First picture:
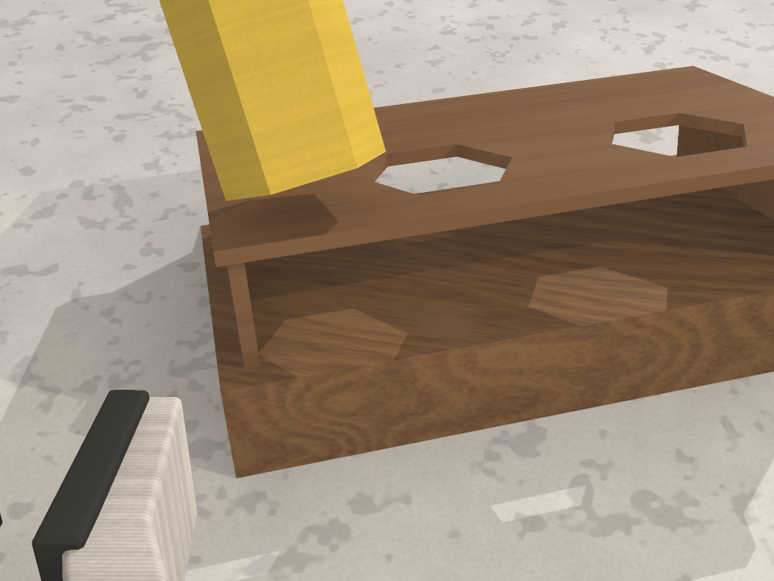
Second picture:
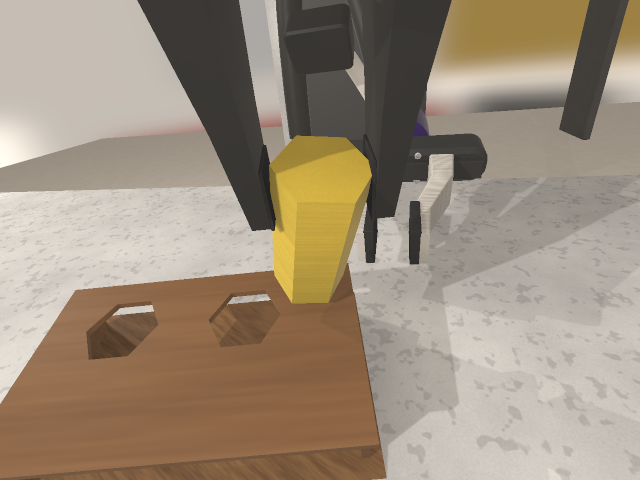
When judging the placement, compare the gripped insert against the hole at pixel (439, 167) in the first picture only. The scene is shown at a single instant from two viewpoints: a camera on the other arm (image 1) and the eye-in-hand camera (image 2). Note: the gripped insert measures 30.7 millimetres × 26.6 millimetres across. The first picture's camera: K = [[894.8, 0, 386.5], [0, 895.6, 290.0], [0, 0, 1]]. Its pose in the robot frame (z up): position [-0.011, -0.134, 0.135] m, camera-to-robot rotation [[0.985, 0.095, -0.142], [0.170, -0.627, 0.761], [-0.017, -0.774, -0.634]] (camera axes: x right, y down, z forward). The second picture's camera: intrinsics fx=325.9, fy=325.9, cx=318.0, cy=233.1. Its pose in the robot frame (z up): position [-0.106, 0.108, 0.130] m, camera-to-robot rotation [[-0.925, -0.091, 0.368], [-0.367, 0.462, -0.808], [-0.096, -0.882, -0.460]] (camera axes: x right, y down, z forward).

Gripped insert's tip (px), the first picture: [306, 176]
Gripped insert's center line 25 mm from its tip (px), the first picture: [264, 39]
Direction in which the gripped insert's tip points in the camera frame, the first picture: [0.28, 0.93, 0.24]
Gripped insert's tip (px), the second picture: [309, 275]
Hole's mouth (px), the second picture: [244, 316]
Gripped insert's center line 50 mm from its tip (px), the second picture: [319, 201]
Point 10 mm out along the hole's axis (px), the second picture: [239, 301]
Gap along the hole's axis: 7 mm
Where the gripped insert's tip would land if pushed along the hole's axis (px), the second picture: [310, 285]
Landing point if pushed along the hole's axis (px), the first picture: [310, 211]
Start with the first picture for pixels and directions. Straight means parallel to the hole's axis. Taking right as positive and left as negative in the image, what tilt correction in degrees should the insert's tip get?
-11.7°
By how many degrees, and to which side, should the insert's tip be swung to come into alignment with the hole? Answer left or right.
11.7 degrees, left
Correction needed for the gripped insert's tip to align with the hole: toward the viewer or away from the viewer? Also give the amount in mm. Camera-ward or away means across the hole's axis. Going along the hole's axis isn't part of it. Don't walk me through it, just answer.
Away, 19 mm
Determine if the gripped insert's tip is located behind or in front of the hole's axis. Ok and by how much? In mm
In front, 19 mm
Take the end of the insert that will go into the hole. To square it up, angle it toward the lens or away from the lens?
Away from the lens
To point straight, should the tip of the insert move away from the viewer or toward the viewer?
away
